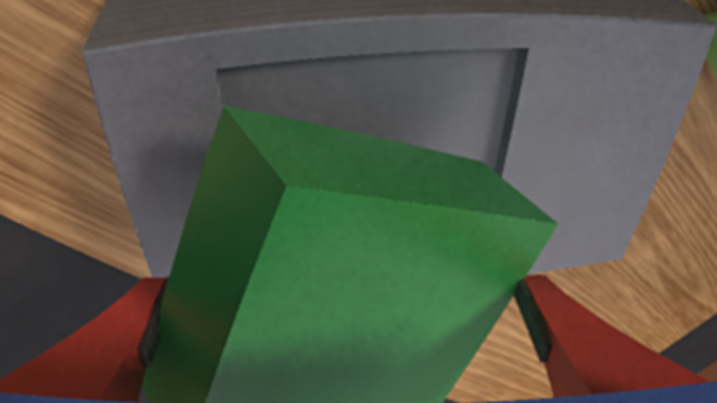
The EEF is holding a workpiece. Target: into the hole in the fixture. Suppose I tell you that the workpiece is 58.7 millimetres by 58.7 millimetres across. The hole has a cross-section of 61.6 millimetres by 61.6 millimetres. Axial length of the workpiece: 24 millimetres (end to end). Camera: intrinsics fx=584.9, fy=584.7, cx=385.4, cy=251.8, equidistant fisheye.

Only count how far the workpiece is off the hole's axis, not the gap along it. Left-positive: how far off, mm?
16.8 mm
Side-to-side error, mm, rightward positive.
-16.8 mm
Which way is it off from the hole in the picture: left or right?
Left
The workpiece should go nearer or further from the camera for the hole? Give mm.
Nearer, 0.8 mm.
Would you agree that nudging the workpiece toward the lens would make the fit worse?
No
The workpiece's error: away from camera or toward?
Away from the camera.
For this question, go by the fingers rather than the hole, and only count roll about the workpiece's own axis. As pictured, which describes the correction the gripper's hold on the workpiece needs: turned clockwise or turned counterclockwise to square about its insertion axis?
It needs to be turned counterclockwise.
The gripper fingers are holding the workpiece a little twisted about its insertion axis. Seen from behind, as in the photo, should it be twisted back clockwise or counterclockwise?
Counterclockwise
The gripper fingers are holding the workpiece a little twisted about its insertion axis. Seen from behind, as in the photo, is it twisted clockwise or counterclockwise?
Clockwise
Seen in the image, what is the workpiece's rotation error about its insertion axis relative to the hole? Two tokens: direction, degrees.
clockwise 28
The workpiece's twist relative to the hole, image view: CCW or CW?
CW
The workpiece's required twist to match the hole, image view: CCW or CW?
CCW
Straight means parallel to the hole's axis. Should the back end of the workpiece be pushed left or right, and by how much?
Left, 19°
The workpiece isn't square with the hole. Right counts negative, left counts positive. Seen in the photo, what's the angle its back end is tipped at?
-19°
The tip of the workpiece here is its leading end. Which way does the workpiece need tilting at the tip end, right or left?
Right
